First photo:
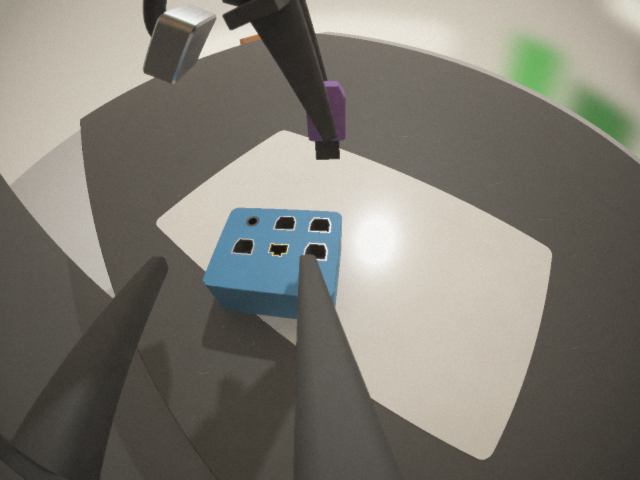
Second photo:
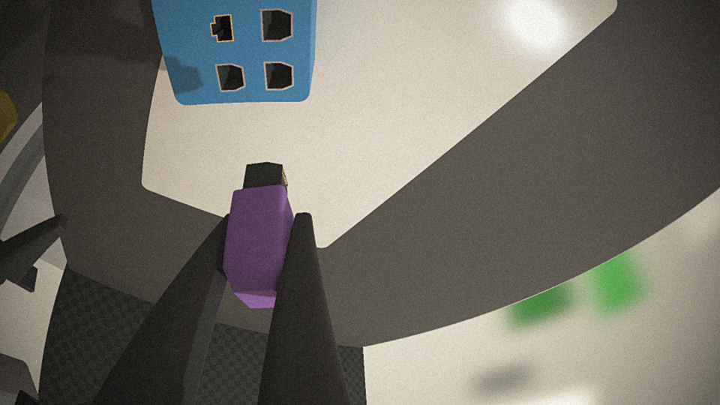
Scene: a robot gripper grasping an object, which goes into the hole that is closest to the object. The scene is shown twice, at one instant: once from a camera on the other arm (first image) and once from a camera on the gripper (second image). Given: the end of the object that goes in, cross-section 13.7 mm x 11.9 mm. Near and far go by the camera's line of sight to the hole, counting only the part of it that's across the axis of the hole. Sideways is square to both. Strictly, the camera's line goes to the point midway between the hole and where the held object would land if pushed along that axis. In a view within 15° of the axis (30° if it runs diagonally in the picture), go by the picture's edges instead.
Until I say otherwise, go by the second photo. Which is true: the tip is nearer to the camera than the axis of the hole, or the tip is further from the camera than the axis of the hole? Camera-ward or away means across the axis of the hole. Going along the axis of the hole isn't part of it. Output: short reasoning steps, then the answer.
The second photo: tip at x=268, y=175, hole at x=279, y=76
The first photo: tip at x=327, y=154, hole at x=320, y=224
Let g be the gap along the axis, d the offset away from the second photo's camera, and s the offset to the right in the second photo
s ≈ 6.0 mm
In the second photo it looks 33.0 mm out along the axis: 0.5 g + 0.87 d - 0.04 s = 33.0
In the first photo it looks 41.0 mm out along the axis: 0.67 g - 0.34 d + 0.66 s = 41.0
Solving: g = 57.8 mm, d = 5.0 mm
Answer: Further
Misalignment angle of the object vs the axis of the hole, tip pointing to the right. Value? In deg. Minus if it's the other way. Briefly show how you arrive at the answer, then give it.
Tip at x=268, y=175
30 mm back along its center line: x=262, y=254
If it were straight, that would be at x=255, y=254
The difference has a component of 6.9 px to the right
At about 3.48 px/mm, that's 6.9 / 3.48 = 2.0 mm
Its back end leans asin(2.0 / 30) = 4° that way, so its tip points to the left
Answer: -4
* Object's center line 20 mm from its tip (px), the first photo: x=326, y=124
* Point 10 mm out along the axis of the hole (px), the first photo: x=319, y=215
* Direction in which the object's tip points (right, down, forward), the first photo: [0.06, 0.67, 0.74]
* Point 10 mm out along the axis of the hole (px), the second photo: x=275, y=86
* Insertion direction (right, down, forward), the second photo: [-0.06, -0.80, 0.60]
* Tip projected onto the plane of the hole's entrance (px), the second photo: x=288, y=88
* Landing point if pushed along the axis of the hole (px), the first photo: x=330, y=221
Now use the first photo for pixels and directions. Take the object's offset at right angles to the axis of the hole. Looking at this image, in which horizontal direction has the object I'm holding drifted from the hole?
To the right.
